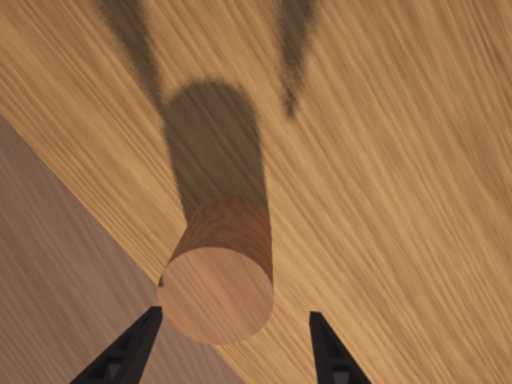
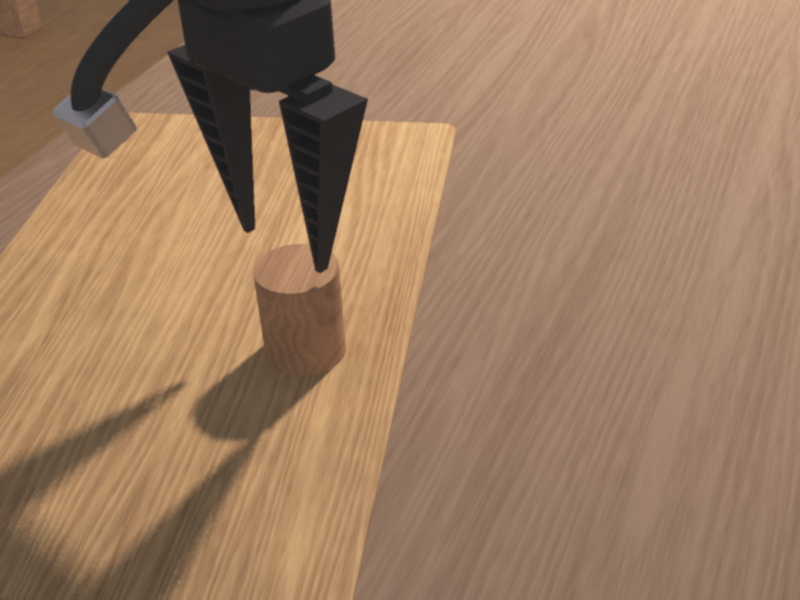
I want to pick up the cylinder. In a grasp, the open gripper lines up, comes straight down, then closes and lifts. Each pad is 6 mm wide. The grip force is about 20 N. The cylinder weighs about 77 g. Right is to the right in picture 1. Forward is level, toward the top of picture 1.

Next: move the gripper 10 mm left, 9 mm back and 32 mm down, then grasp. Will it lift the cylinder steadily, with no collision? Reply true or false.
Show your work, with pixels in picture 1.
Open fingertips: (163, 282) and (280, 286)
Their height above the table: 40 mm
Way in: clear.
The fingers overlap it by 23 mm from their tips.
Width at the pads: 49 mm
Once gripped, the pads press on it about 5° from head-on.
Weight: about 77 g
Center of mass: (224, 260), 9 mm horizontally from the middle of where it's gripped
The pads can hold that.
Answer: true

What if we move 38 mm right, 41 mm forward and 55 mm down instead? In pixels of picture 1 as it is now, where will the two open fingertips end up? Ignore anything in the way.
(257, 177) and (372, 180)

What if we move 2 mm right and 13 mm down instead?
(175, 292) and (309, 296)

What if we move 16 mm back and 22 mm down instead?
(179, 307) and (301, 311)

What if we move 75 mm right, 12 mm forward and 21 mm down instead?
(337, 263) and (472, 267)

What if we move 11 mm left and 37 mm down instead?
(162, 263) and (278, 266)

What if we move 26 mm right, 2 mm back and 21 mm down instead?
(231, 286) and (359, 290)

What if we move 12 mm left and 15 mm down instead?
(147, 289) and (278, 293)
